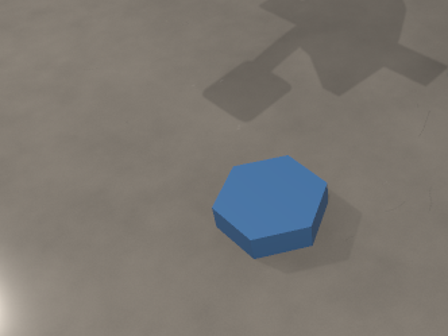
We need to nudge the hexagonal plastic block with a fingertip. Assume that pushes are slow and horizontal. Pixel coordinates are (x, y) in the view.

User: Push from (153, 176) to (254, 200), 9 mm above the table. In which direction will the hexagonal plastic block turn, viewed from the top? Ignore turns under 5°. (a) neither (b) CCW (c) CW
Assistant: a
